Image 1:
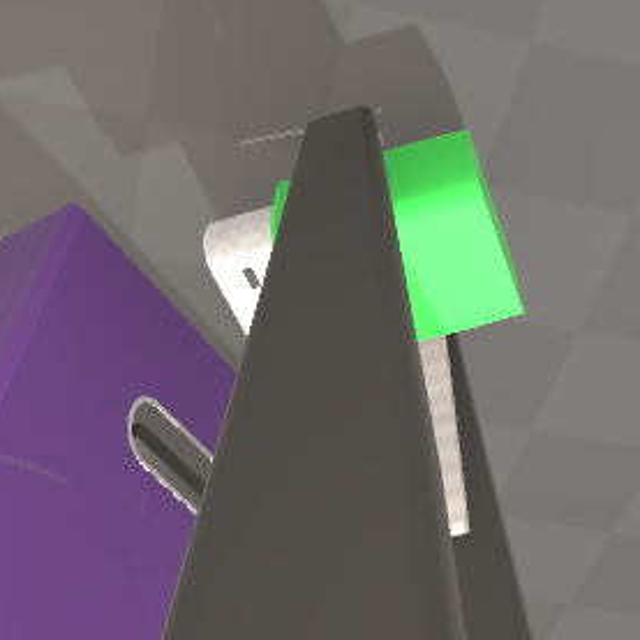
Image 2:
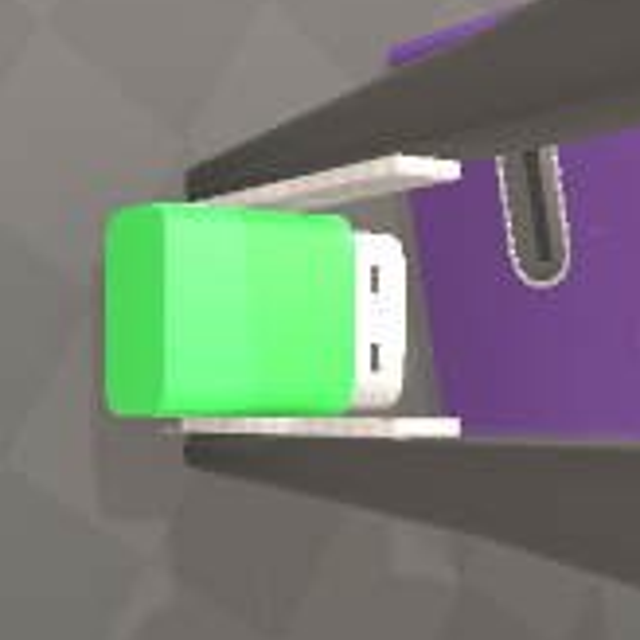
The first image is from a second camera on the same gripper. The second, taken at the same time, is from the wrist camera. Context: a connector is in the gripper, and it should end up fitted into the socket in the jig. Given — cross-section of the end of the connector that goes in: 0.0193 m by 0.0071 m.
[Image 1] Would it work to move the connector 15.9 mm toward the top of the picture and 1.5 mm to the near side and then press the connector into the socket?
Not yet. That move goes the wrong way. Tilt the connector's rear end 8 degrees toward the top of the picture and 8 degrees to the near side, pivoting on its tip. Move the connector 15.9 mm toward the bottom of the picture and 1.5 mm to the near side. Then slide it straight in.
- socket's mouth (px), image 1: [184, 465]
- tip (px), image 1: [236, 292]
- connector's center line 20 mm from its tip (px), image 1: [395, 248]
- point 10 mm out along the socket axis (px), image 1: [254, 436]
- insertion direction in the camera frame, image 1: [-0.86, 0.44, 0.26]
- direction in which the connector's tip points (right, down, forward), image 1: [-0.94, 0.29, 0.15]
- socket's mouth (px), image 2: [530, 192]
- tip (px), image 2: [383, 321]
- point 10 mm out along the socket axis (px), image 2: [463, 203]
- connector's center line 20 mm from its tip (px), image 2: [234, 315]
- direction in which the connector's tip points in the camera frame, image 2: [0.87, 0.00, 0.49]
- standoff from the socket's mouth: 13.6 mm
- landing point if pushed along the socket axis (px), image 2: [472, 301]
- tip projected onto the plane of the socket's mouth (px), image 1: [146, 334]

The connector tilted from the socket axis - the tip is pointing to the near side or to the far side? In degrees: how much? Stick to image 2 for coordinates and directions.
0 degrees
